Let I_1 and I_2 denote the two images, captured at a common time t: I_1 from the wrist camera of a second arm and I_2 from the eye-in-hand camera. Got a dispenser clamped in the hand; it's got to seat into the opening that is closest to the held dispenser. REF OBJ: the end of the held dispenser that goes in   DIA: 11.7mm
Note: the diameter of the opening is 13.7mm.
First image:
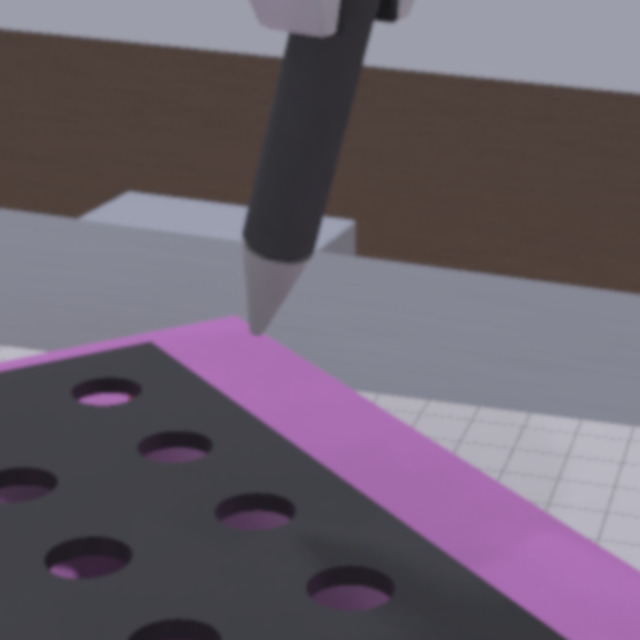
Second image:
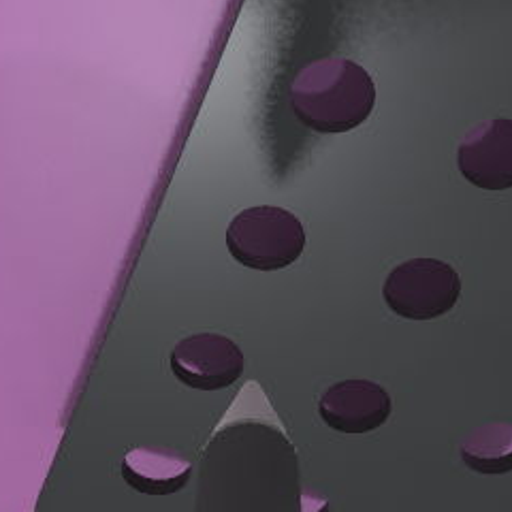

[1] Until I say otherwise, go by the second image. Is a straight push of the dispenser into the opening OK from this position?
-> Not yet. Swing the dispenser's tail end 16° further from the camera, pivoting on its tip. Shift the dispenser 1 mm to the right and 1 mm nearer to the camera. Then push it straight in.
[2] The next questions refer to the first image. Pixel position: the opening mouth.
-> [255, 510]
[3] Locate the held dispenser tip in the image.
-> [256, 332]
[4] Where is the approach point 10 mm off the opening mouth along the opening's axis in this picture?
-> [255, 456]
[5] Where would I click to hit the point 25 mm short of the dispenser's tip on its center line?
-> [289, 198]
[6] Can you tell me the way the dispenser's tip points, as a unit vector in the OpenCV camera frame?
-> [-0.26, 0.85, 0.45]
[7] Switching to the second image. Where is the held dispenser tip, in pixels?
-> [251, 387]
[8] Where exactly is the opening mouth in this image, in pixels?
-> [265, 238]
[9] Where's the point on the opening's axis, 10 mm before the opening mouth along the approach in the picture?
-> [264, 277]
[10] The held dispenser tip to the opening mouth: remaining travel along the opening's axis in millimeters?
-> 31 mm
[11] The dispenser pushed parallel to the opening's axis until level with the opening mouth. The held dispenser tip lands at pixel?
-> [256, 243]
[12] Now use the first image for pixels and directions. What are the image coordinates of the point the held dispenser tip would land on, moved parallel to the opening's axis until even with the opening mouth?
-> [256, 505]
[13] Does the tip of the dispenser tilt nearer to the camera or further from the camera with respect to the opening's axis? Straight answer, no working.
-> further
